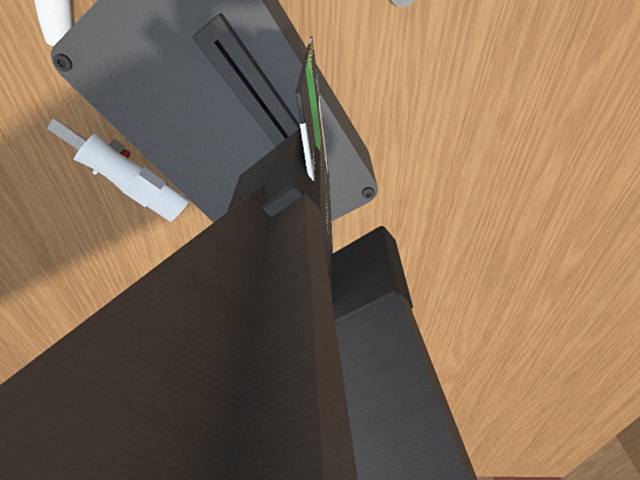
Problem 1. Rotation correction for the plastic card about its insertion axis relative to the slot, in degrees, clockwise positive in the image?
-25.6
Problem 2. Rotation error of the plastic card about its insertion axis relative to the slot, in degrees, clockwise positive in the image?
+25.6
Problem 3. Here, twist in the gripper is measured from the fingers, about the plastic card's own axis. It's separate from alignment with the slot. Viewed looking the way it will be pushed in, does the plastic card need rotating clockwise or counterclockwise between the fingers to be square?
counterclockwise
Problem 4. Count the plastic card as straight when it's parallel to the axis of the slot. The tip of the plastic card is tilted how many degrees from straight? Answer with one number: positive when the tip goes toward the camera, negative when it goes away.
-4.5°
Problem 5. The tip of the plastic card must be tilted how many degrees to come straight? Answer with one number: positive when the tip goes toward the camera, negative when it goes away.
+4.5°
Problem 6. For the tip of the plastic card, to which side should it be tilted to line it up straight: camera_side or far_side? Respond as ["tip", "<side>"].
["tip", "camera_side"]
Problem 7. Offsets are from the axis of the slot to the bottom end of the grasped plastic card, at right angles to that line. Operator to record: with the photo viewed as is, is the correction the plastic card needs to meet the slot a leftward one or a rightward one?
Leftward
